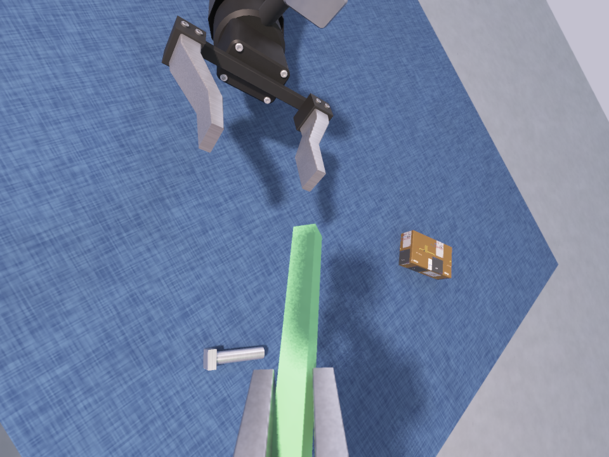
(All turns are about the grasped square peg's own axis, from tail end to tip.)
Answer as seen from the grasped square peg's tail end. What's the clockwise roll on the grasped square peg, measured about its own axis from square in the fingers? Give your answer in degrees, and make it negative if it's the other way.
-17
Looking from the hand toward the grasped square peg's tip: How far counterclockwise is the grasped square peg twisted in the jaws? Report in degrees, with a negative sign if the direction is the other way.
17
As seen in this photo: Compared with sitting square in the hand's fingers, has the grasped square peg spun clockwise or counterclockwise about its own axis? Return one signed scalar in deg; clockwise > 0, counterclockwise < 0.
-17
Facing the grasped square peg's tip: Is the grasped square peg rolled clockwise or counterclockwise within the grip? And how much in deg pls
Clockwise, 17°
